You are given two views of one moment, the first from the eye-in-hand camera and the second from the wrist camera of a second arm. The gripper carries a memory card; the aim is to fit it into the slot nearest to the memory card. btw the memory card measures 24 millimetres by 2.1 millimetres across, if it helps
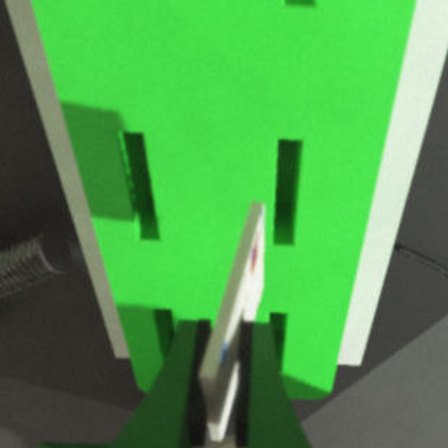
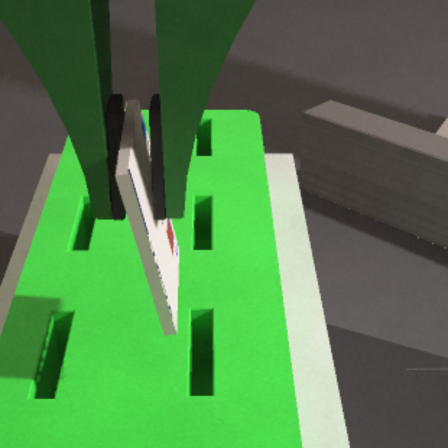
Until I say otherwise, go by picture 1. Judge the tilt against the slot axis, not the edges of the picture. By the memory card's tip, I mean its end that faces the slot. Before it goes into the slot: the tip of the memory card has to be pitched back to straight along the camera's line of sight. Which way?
Away from the lens
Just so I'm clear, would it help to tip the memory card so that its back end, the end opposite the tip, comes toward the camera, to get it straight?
Yes
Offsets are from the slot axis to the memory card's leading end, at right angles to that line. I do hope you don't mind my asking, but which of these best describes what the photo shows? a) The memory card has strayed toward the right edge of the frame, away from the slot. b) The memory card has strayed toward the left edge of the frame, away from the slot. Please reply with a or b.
b
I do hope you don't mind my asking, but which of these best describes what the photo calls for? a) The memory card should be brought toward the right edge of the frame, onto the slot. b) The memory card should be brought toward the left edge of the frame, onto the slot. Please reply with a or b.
a
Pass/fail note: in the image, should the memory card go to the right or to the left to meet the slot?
To the right
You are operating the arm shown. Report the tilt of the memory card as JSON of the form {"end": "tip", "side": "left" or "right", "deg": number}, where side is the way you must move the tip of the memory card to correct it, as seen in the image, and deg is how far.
{"end": "tip", "side": "left", "deg": 10.7}
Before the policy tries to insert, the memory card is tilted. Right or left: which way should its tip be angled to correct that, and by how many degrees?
Left, 10.7 degrees
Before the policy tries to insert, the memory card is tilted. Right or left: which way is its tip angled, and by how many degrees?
Right, 10.7 degrees
